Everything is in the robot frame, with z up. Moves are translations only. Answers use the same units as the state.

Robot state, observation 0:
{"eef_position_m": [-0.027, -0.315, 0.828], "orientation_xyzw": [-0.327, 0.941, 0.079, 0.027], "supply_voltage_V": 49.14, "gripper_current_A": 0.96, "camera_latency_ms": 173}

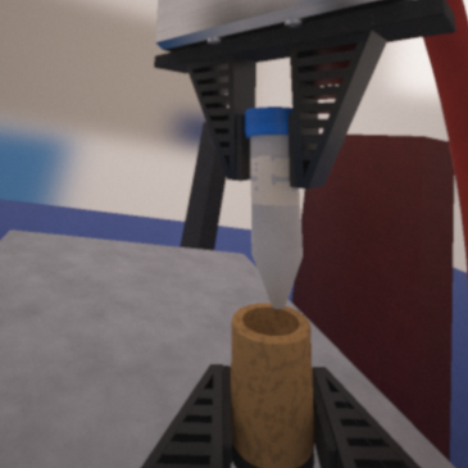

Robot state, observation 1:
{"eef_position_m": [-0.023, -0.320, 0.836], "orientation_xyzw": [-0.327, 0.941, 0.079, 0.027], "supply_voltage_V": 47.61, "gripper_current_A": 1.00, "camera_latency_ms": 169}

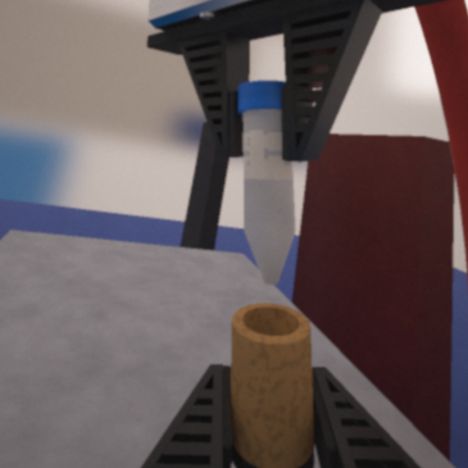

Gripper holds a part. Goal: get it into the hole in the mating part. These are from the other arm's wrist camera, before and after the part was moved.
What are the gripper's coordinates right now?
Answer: [-0.023, -0.320, 0.836]
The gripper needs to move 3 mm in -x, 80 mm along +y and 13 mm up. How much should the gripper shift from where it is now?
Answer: [-0.003, 0.080, 0.013]
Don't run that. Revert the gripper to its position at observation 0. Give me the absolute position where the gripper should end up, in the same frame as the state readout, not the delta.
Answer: [-0.027, -0.315, 0.828]
